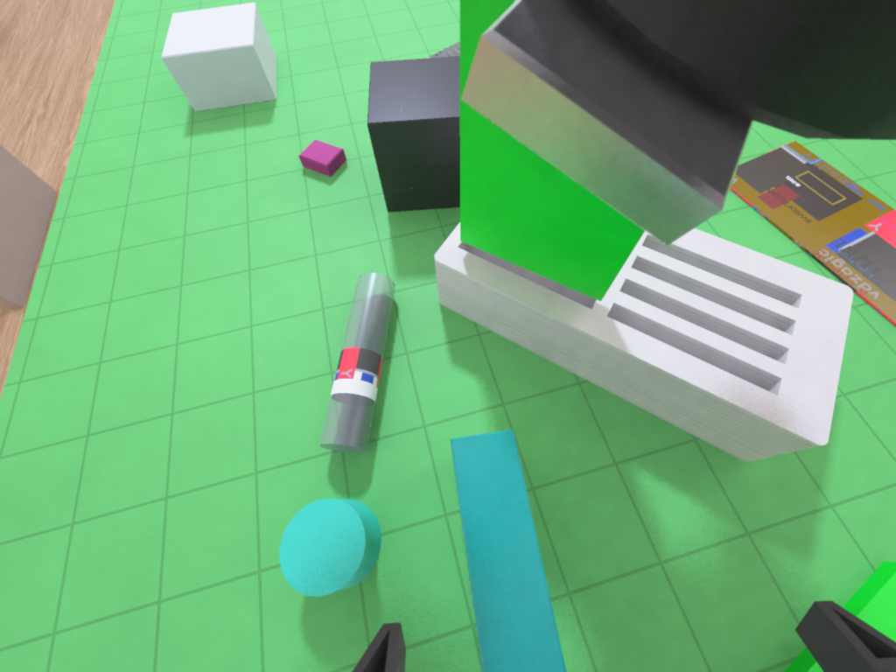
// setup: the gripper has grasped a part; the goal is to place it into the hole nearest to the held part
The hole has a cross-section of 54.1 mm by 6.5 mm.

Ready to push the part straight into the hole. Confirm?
Not yet. Move the part 1.3 mm to the left. Then slide it straight in.
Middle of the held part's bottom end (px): (530, 263)
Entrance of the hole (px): (525, 270)
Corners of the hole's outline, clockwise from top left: (466, 235), (598, 295), (591, 309), (457, 247)
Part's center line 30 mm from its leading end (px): (548, 197)
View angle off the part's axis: 38.7°
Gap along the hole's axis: 4.8 mm
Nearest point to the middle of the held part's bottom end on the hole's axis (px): (527, 262)
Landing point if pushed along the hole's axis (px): (528, 272)
